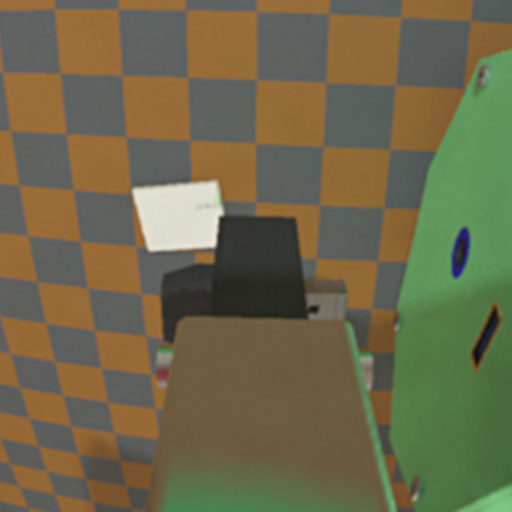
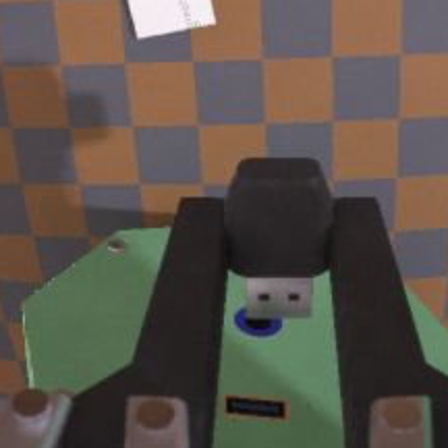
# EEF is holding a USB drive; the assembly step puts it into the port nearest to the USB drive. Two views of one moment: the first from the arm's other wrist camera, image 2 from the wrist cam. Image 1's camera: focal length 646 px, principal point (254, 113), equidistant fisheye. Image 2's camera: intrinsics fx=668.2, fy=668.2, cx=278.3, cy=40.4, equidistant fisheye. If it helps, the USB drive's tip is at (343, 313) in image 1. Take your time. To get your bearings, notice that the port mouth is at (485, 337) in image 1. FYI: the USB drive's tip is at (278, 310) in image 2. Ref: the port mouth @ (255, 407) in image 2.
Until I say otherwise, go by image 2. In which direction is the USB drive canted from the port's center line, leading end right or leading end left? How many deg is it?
Right, 7 degrees
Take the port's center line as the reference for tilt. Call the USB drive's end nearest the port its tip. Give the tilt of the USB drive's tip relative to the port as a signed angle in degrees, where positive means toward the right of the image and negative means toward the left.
+7°
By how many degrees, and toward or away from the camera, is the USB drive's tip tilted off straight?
7 degrees, away from the camera.
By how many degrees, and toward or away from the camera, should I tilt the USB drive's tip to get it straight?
7 degrees, toward the camera.
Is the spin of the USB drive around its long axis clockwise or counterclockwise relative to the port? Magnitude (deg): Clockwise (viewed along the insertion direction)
0 degrees
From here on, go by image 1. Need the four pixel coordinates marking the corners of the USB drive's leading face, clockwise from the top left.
(345, 278), (348, 294), (340, 345), (338, 329)
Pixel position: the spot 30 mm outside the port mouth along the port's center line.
(331, 313)
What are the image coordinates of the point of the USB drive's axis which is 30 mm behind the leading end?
(174, 308)
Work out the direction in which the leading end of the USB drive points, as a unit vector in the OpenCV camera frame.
[1.00, 0.03, 0.01]
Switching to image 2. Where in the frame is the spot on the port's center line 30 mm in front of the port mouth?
(276, 300)
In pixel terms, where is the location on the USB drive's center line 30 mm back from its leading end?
(278, 177)
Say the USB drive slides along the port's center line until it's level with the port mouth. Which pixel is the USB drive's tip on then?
(259, 409)
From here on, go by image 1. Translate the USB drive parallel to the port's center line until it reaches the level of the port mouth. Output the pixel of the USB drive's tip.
(487, 335)
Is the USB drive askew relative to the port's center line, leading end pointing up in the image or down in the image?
Up
